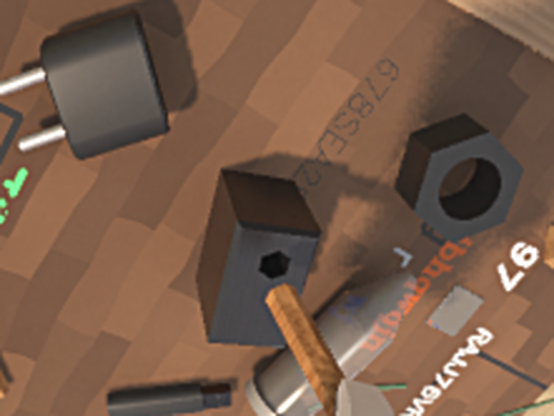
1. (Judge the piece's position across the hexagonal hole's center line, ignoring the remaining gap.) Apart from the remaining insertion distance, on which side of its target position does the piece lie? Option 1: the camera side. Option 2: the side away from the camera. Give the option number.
1
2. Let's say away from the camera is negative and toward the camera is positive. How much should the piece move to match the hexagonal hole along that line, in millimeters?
-3 mm
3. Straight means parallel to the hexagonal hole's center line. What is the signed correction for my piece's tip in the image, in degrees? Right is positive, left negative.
7°
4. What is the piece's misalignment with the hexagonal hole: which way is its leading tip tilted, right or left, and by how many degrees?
Left, 7 degrees
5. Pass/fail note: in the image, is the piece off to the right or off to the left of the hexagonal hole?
Off to the left
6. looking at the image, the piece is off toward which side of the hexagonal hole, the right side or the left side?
the left side
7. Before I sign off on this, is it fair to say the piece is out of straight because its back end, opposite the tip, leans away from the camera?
Yes
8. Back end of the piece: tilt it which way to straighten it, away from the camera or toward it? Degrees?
Toward the camera, 24°
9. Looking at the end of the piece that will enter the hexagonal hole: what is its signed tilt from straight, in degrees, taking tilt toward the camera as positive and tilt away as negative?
24°
